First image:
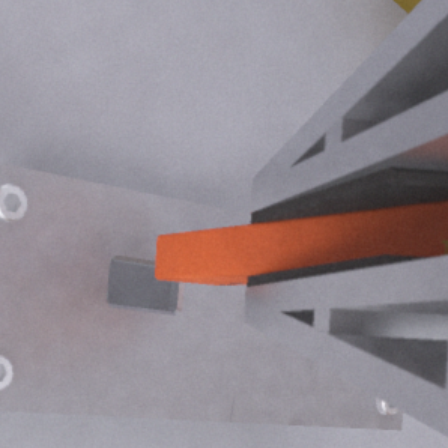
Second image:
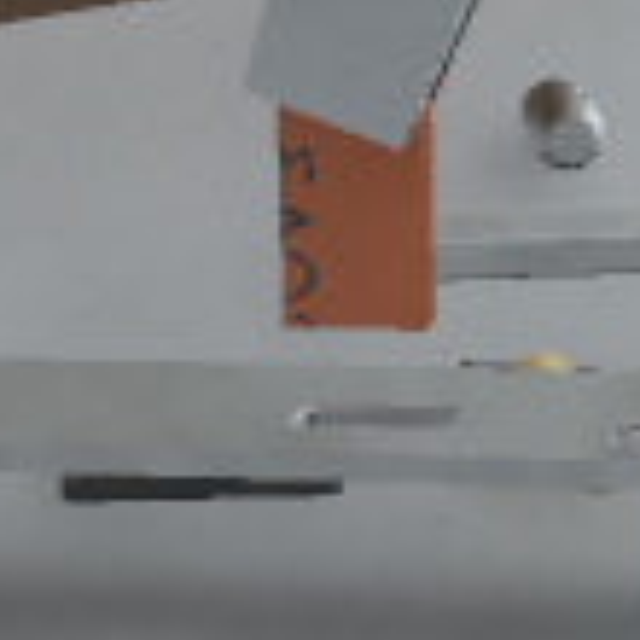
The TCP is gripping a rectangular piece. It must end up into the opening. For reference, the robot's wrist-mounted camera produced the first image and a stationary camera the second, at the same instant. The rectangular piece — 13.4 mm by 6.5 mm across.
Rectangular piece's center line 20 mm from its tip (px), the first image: [294, 253]

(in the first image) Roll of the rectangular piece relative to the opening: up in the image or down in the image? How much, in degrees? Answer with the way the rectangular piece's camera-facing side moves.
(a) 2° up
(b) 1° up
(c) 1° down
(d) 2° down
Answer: d

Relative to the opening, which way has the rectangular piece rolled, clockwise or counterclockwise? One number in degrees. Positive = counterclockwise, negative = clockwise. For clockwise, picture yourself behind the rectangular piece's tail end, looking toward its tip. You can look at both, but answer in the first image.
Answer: 2
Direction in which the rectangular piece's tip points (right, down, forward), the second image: [0.04, 0.98, 0.20]
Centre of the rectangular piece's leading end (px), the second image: [360, 322]
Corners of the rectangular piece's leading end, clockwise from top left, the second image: [294, 314], [437, 315], [427, 330], [282, 329]
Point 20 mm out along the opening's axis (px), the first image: [236, 282]
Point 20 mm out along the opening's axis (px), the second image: [369, 204]
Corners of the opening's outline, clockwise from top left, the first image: [113, 258], [182, 269], [179, 312], [109, 303]
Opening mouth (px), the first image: [147, 286]
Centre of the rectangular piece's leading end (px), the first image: [191, 260]
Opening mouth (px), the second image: [374, 415]
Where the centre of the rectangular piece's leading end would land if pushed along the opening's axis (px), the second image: [362, 424]
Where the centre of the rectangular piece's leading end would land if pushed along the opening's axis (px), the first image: [151, 264]

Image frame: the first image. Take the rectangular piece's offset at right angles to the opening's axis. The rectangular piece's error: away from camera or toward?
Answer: Away from the camera.

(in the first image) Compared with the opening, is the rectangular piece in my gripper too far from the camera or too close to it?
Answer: It's too far from the camera.

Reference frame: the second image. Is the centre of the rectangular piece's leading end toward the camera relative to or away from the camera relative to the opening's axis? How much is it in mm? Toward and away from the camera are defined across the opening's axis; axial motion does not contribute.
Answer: 3.4 mm toward

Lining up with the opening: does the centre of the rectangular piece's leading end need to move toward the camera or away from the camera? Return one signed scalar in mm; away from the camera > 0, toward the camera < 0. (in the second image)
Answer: 3.4
